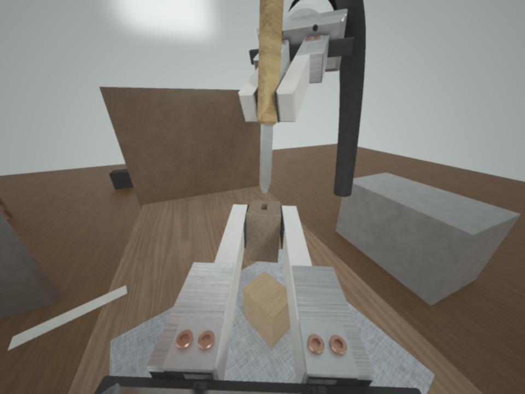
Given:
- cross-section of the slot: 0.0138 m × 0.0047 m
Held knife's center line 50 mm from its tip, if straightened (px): (267, 128)
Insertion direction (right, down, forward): [-0.03, 0.95, 0.32]
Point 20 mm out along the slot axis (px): (265, 183)

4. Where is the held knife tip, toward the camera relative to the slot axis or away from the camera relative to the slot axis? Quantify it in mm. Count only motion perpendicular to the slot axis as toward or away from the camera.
Can't tell exactly from this view: somewhere between 1 mm toward and 9 mm away. A closer look or another angle would help.

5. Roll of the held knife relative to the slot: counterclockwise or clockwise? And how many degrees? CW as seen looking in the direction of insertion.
Can't tell exactly from this view: somewhere between 65 degrees clockwise and 30 degrees clockwise. A closer look or another angle would help.
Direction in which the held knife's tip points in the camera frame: [-0.03, 0.95, 0.32]
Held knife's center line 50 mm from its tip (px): (267, 128)

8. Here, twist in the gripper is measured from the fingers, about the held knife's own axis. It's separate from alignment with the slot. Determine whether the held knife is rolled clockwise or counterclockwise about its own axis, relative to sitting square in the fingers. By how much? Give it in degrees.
Can't tell exactly from this view: probably between 40 degrees clockwise and 5 degrees clockwise. A closer look or another angle would help.
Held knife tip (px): (264, 192)
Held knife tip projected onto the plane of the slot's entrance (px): (264, 206)

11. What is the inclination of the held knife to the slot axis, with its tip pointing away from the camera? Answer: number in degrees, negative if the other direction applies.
0

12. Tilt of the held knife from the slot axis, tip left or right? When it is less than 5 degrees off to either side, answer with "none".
none
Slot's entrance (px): (264, 206)
